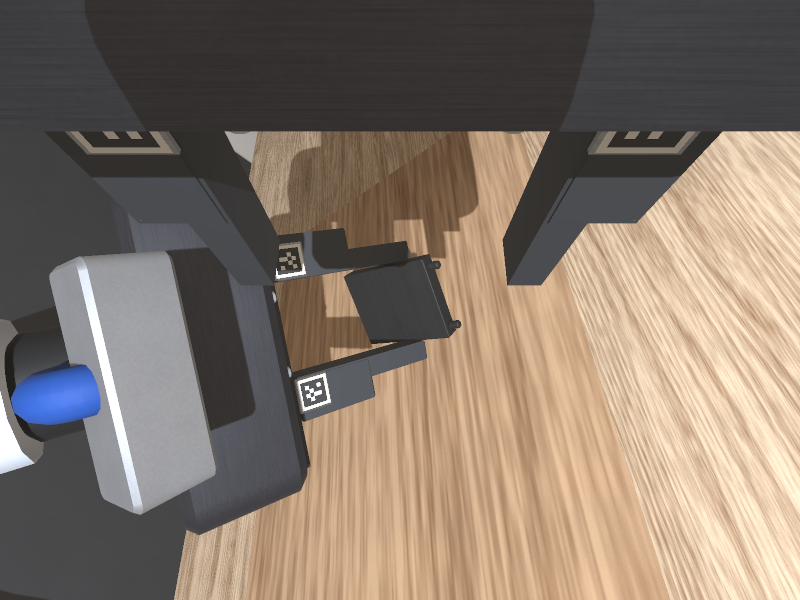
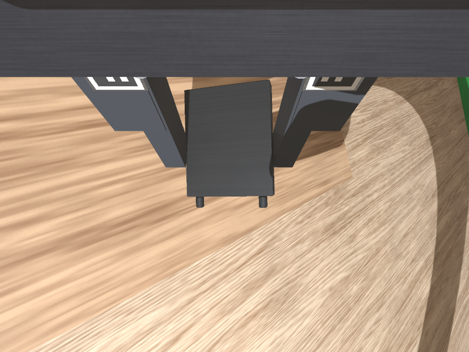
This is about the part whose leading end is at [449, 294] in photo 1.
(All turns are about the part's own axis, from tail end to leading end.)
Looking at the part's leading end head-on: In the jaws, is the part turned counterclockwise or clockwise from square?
counterclockwise
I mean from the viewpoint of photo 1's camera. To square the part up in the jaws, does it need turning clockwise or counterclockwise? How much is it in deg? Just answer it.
clockwise, 15°
